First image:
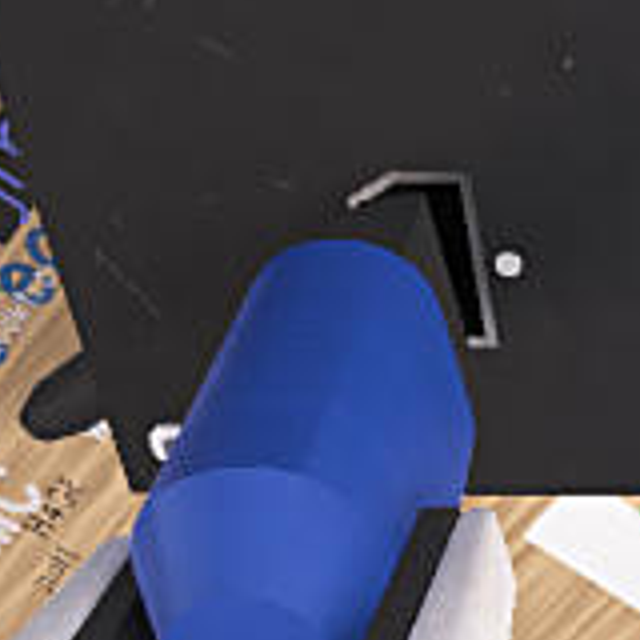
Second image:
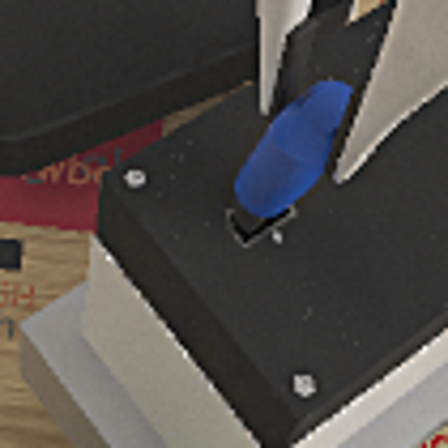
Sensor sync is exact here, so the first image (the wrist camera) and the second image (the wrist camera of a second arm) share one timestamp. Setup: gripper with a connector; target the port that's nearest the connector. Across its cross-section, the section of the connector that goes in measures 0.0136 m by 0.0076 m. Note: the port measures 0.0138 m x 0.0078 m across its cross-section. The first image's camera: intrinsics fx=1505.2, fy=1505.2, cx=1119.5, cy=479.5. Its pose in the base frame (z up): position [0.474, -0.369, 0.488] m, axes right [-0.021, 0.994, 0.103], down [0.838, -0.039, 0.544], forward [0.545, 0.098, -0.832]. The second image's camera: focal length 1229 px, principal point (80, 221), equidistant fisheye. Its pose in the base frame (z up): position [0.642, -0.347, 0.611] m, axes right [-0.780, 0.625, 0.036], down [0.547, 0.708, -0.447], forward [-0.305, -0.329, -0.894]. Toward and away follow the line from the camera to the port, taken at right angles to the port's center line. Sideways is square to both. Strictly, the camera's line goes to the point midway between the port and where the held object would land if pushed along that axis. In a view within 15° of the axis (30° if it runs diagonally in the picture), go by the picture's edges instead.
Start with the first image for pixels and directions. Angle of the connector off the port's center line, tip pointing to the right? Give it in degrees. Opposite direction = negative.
-7
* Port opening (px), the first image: (423, 261)
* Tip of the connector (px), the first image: (397, 277)
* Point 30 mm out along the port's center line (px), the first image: (292, 457)
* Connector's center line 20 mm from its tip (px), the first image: (357, 400)
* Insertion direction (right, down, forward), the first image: [-0.10, -0.54, 0.83]
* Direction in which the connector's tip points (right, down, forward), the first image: [-0.25, -0.53, 0.81]
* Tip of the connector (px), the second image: (257, 204)
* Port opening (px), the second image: (258, 215)
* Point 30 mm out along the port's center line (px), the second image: (282, 147)
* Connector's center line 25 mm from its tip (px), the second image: (289, 161)
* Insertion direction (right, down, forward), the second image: [-0.04, 0.45, 0.89]
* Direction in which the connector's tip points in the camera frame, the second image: [-0.13, 0.34, 0.93]
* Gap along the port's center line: 3.2 mm
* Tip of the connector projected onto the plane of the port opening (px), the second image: (255, 211)
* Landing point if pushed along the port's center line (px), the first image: (409, 259)
